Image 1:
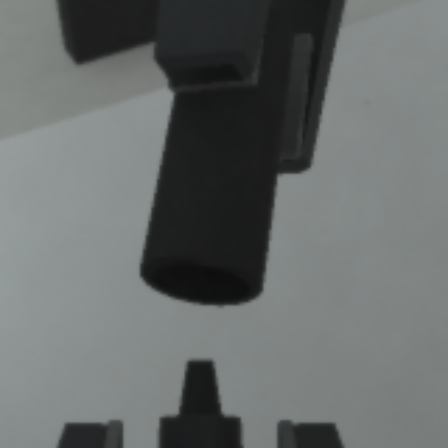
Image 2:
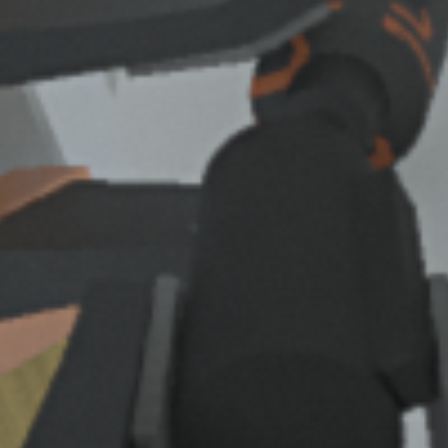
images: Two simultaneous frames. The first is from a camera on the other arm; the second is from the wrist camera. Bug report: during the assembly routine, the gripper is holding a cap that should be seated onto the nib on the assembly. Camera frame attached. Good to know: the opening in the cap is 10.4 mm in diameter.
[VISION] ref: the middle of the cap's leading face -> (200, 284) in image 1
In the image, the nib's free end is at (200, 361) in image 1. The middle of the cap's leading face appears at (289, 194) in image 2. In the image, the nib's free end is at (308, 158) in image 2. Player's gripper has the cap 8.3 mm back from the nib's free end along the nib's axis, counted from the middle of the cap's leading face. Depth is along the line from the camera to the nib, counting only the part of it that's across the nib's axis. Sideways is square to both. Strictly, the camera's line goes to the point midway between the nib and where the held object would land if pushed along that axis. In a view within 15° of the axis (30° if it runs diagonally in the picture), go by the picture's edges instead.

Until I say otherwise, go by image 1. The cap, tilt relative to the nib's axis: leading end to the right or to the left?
left
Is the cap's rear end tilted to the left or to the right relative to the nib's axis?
right
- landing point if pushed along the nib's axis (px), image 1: (200, 361)
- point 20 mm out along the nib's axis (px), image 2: (257, 255)
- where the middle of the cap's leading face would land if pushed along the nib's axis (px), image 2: (308, 158)
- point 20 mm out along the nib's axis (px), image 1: (200, 179)
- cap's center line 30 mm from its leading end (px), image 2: (286, 420)
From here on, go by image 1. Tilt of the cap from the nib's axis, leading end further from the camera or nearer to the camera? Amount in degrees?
nearer, 7 deg
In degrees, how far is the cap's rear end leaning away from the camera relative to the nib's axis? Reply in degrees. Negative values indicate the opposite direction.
7
